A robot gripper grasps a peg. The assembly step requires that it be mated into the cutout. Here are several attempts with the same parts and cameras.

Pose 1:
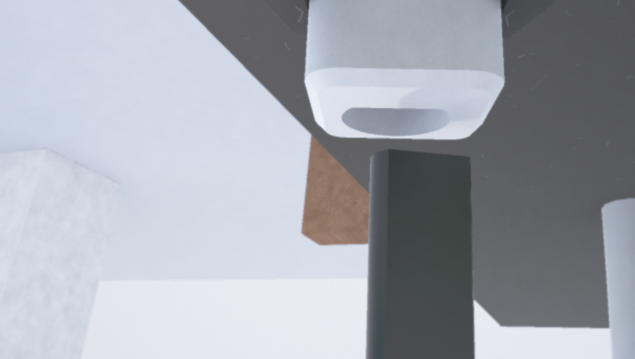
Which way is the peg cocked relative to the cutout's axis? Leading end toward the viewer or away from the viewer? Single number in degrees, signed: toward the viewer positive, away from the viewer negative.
0

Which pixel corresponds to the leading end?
[420, 159]

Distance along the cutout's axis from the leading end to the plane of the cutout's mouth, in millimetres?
8.9 mm

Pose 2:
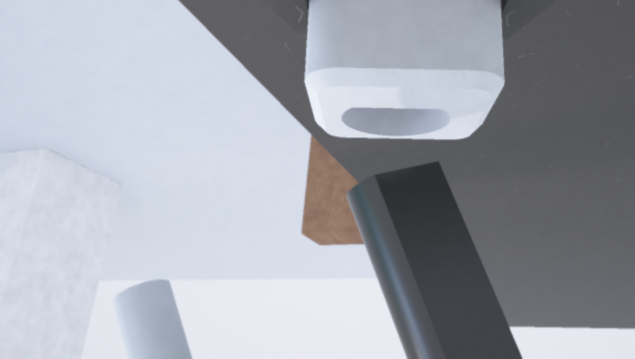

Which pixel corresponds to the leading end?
[392, 178]

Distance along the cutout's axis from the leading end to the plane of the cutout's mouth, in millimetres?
12.4 mm

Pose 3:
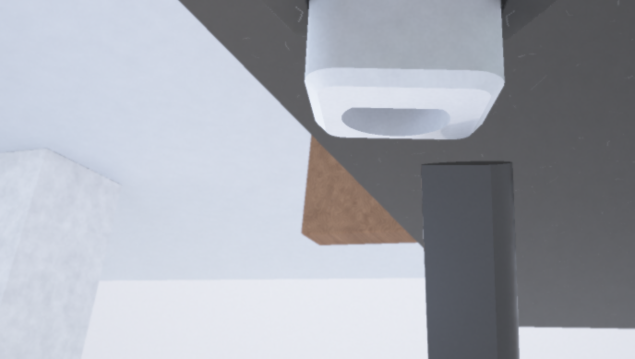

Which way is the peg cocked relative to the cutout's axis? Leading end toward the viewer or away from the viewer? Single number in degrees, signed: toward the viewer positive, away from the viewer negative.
17

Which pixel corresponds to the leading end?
[466, 163]

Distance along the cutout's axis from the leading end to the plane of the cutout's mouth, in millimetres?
6.5 mm

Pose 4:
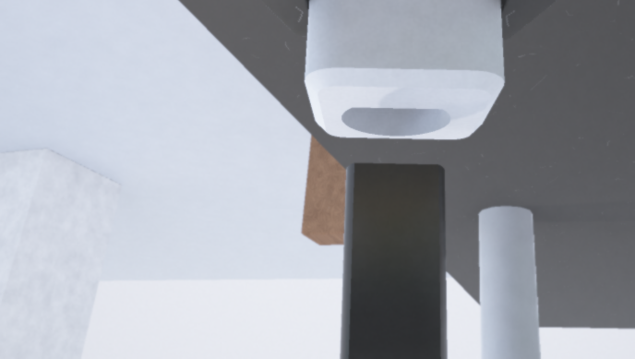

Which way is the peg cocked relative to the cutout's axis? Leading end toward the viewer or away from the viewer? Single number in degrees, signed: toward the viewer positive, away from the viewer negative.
0

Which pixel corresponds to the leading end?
[395, 170]

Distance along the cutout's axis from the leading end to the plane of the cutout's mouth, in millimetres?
10.7 mm

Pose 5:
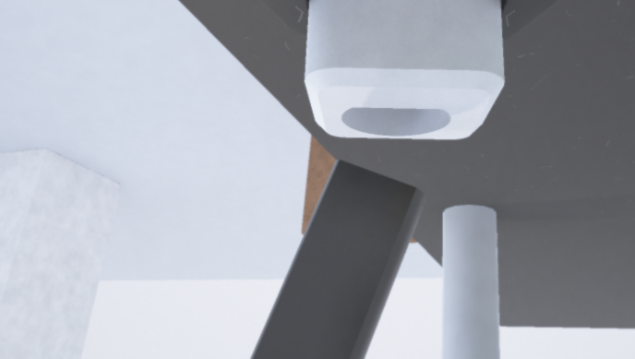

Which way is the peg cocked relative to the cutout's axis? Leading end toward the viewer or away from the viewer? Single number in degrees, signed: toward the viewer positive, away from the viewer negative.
1

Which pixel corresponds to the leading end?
[380, 180]

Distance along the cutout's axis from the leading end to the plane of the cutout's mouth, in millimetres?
12.6 mm

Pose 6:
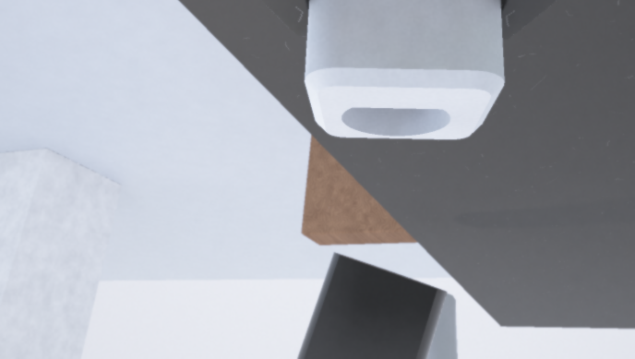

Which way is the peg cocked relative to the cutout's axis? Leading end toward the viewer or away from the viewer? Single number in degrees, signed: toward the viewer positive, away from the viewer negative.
5

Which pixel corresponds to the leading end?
[390, 271]

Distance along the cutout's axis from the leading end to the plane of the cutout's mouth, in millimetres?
31.5 mm

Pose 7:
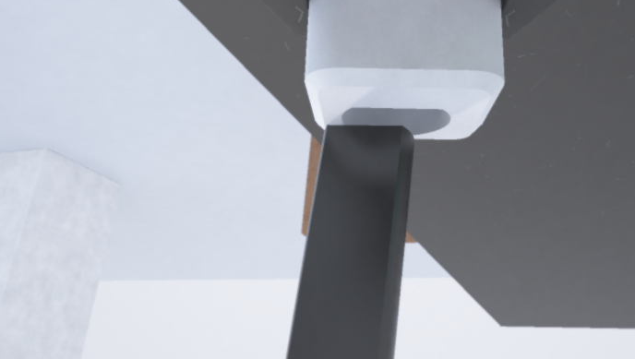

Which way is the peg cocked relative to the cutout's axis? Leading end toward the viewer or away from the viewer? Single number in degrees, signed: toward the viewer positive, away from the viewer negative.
-10

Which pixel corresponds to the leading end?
[369, 137]

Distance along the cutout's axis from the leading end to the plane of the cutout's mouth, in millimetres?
1.6 mm

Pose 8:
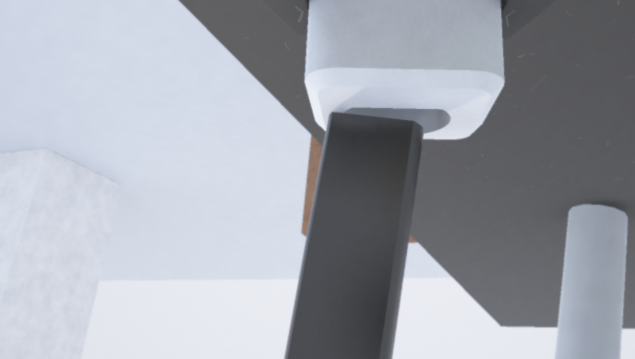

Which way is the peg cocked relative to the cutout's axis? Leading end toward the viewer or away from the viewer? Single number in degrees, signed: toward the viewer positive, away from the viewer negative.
2

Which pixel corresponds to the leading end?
[376, 124]

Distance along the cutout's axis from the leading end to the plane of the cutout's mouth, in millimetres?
1.5 mm
